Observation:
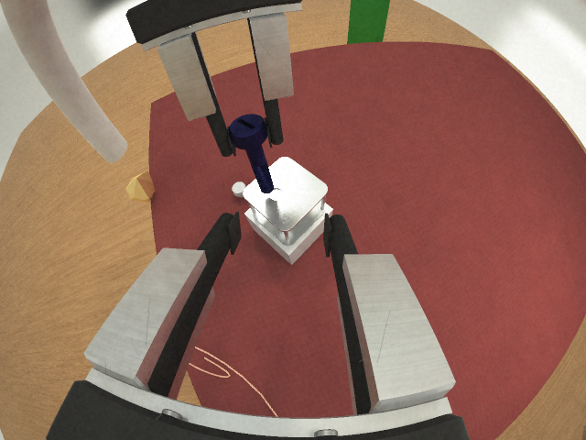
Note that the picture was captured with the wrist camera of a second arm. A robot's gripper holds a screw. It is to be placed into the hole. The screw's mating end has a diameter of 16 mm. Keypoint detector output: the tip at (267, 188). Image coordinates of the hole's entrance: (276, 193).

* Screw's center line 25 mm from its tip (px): (262, 174)
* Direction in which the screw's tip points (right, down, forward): [0.11, 0.47, 0.88]
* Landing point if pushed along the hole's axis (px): (269, 195)
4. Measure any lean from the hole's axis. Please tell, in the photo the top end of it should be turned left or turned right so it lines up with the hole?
right
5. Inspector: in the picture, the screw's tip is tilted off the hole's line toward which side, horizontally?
Right
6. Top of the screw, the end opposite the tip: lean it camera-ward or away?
Camera-ward
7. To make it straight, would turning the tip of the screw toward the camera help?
No
